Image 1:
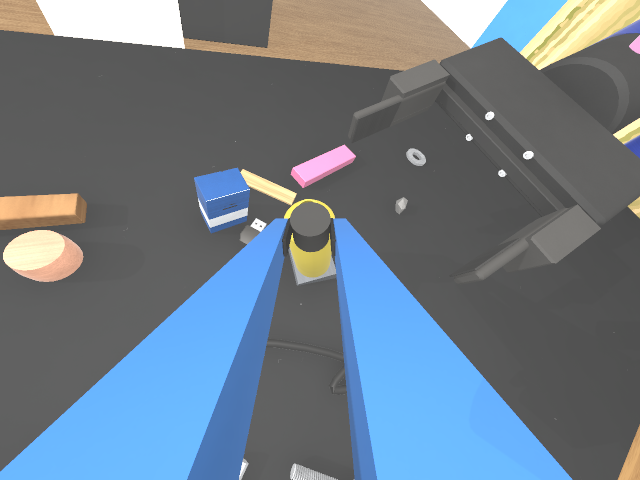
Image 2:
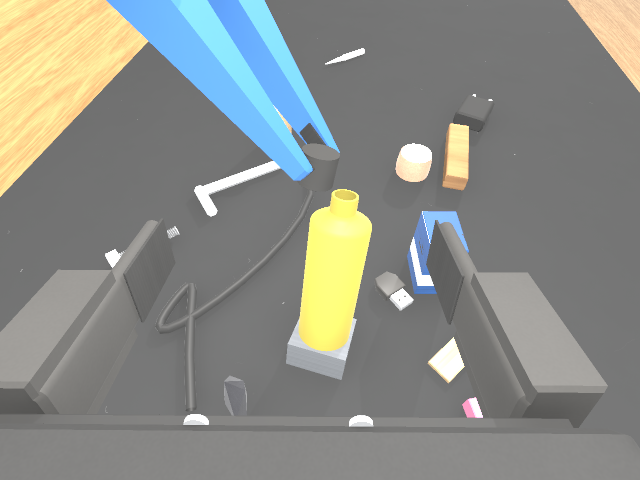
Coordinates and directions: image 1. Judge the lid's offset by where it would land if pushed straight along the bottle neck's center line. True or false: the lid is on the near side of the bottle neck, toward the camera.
True
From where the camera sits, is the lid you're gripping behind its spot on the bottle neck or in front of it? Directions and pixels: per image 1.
In front
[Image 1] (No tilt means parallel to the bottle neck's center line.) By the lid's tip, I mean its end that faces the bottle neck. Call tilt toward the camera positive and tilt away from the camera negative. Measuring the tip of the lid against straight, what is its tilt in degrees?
+6°
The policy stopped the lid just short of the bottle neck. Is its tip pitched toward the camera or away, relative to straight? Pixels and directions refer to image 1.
Its tip is pitched toward the camera.
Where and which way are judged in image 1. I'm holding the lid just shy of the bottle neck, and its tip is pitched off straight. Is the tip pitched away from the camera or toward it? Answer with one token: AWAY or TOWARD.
TOWARD
